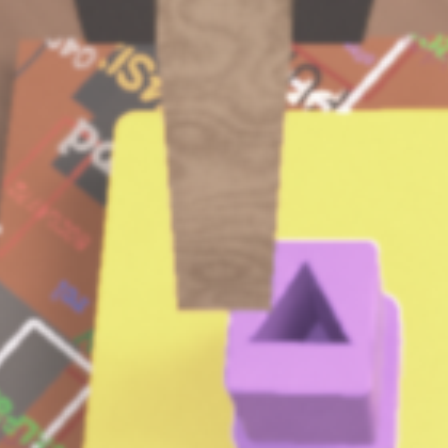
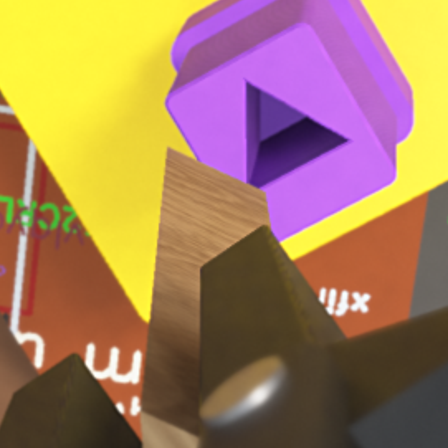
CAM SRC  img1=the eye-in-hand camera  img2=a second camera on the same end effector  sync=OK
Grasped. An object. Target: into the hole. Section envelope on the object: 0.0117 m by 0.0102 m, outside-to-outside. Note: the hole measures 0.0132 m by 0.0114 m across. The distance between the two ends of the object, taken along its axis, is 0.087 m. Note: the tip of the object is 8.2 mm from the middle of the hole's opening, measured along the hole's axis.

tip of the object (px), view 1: (223, 286)
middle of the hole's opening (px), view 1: (301, 314)
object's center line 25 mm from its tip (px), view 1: (223, 189)
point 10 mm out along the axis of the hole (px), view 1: (293, 283)
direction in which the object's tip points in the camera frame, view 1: [0.00, 0.28, 0.96]
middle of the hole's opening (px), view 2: (280, 139)
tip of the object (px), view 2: (203, 196)
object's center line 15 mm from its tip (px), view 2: (203, 229)
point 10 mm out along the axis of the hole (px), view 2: (273, 166)
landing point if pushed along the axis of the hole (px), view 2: (210, 174)
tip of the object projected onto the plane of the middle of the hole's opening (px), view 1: (233, 311)

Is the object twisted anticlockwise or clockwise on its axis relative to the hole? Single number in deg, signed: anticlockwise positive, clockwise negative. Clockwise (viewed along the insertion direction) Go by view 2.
4.4

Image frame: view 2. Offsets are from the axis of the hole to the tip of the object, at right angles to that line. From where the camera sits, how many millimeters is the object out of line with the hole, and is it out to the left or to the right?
6.4 mm, to the left

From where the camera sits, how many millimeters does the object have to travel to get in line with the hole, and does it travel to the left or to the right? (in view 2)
6.4 mm, to the right

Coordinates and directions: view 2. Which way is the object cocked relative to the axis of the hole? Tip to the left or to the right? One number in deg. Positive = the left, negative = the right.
4.2

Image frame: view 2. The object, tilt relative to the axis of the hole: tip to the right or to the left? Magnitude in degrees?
left, 4.2 deg

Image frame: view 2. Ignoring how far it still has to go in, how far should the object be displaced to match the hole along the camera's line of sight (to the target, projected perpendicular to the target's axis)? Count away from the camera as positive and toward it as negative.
-6.1 mm

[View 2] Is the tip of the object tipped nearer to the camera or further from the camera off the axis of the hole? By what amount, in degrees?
further, 7.2 deg

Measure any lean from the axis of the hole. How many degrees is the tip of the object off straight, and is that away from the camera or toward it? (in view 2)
7.2°, away from the camera

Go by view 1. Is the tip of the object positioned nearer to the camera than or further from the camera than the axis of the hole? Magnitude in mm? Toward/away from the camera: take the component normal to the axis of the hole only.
further, 3.3 mm

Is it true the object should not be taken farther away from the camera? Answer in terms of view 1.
Yes
